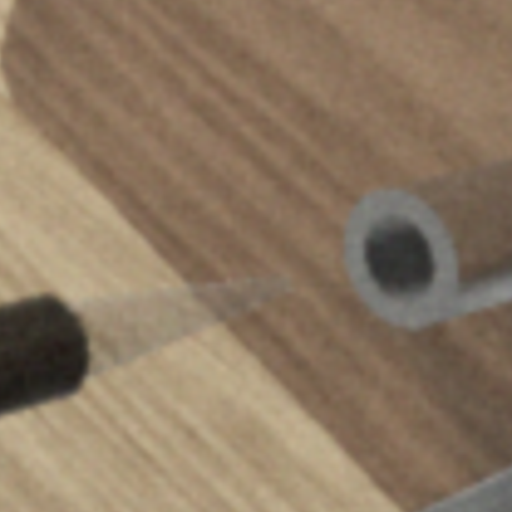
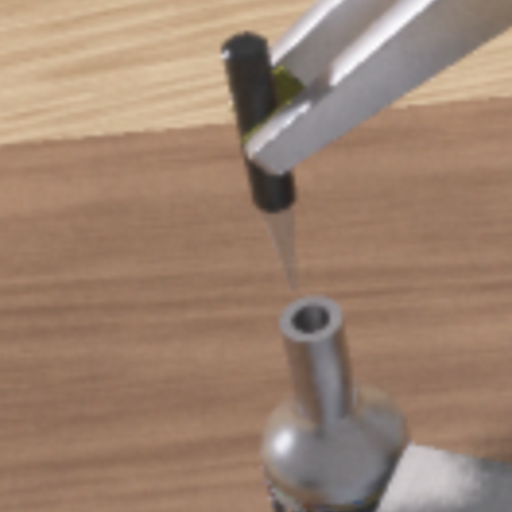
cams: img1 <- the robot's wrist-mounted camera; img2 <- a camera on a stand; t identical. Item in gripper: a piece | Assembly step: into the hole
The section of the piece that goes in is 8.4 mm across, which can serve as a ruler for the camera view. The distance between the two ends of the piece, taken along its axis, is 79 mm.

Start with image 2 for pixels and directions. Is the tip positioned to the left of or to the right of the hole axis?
left
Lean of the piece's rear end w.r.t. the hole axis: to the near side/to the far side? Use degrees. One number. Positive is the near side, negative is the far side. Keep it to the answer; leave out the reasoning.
-0.6
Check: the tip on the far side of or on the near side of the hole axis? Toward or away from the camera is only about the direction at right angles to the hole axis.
near side
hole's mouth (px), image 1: [398, 258]
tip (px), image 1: [289, 281]
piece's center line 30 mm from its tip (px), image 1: [65, 342]
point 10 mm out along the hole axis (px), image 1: [332, 277]
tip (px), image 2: [293, 289]
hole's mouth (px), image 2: [310, 318]
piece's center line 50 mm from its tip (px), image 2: [263, 139]
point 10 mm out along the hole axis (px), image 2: [305, 291]
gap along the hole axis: 13.1 mm
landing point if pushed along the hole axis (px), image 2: [301, 325]
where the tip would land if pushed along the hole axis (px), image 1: [376, 257]
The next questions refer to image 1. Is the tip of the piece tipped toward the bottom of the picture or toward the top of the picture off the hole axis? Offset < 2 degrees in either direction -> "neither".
neither
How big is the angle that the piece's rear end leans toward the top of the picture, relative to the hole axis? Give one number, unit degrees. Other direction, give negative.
0.5
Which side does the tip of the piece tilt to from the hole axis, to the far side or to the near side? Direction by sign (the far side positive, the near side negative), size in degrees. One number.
0.4
